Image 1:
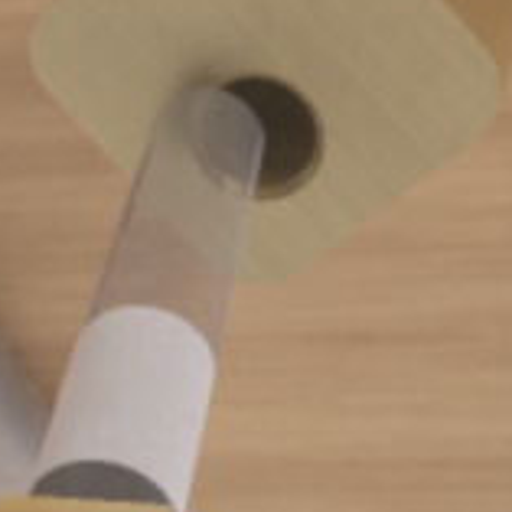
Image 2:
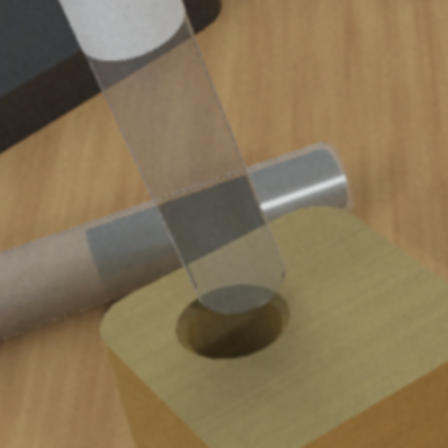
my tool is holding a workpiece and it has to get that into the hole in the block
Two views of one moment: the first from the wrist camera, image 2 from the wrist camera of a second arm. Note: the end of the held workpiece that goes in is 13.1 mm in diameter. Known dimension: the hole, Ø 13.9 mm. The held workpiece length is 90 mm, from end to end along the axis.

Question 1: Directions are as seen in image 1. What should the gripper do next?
Tilt the workpiece's back end 7° to the left and 6° toward the top of the picture, pivoting on its tip. Shift the workpiece 5 mm to the right and 1 mm toward the bottom of the picture. Then guide it straight in.
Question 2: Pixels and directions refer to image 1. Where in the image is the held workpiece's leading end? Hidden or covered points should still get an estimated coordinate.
[207, 134]
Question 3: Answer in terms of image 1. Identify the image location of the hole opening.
[255, 136]
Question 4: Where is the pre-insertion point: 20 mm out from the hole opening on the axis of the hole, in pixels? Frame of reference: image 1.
[212, 208]
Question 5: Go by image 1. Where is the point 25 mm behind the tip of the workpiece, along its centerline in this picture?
[175, 251]
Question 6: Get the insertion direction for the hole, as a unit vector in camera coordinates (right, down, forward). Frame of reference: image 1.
[0.24, -0.41, 0.88]
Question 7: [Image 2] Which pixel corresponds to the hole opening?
[232, 321]
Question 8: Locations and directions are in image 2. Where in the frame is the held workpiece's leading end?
[242, 283]
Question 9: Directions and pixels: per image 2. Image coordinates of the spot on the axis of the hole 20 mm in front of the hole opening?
[206, 205]
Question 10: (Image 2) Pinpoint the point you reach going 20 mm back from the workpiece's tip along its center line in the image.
[197, 178]
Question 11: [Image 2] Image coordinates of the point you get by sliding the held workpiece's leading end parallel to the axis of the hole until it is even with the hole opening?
[245, 298]
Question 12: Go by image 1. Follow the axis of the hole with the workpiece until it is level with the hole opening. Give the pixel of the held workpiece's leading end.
[213, 125]
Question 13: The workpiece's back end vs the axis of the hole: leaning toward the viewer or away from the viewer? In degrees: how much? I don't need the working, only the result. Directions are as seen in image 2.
4° toward
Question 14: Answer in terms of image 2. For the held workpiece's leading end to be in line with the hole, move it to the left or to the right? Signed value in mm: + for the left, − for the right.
2
